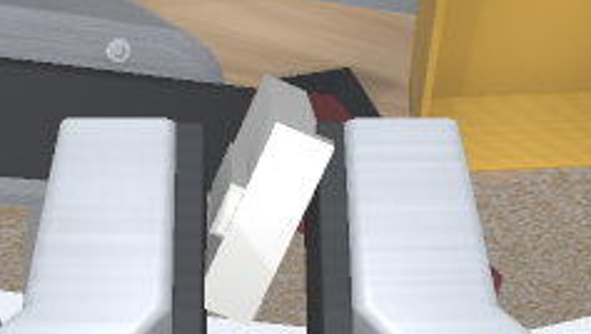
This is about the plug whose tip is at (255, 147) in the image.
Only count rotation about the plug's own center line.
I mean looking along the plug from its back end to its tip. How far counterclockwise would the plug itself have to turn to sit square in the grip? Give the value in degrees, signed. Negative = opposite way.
23
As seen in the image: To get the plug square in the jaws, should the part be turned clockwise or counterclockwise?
Counterclockwise
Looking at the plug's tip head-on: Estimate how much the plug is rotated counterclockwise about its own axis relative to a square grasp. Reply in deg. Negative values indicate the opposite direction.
23
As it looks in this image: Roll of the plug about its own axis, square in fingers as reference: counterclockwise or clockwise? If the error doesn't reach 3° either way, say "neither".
Clockwise
